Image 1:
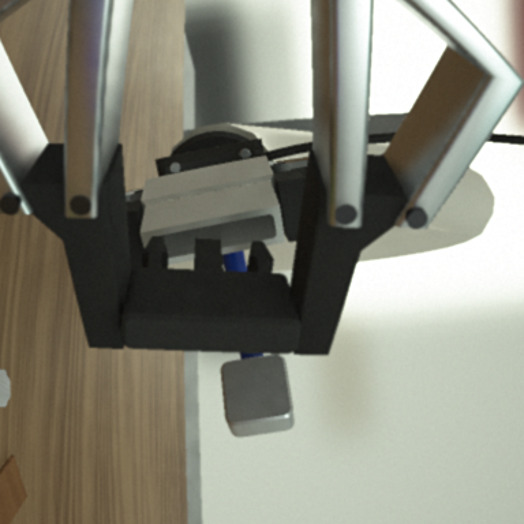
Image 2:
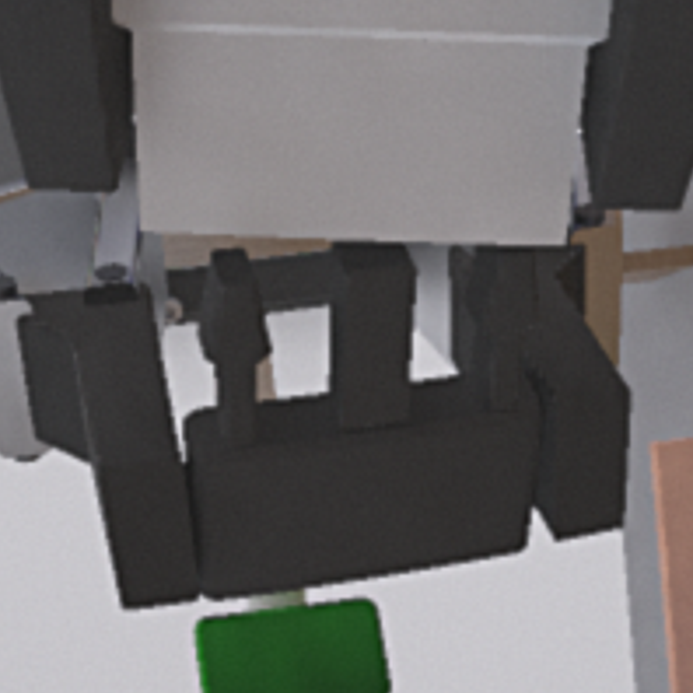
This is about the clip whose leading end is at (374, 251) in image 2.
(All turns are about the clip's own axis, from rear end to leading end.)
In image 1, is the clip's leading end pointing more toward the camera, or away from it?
Away

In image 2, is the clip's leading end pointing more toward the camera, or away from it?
Toward
